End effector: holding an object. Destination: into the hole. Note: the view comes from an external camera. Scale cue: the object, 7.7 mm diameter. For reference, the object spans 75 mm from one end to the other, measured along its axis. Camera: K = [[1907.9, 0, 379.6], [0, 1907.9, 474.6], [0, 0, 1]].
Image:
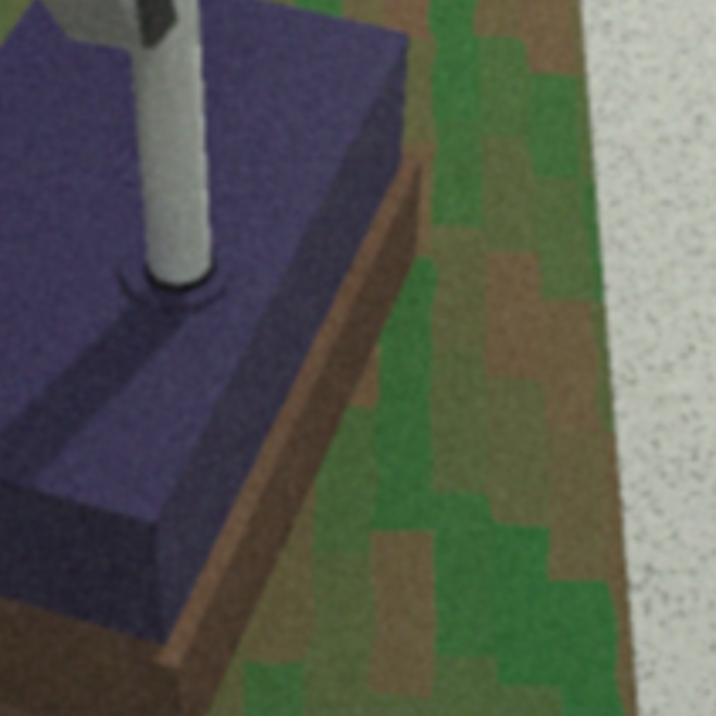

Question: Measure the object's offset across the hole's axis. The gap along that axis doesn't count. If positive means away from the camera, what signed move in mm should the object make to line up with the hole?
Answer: +3.4 mm
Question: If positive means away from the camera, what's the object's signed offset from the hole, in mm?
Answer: -3.4 mm
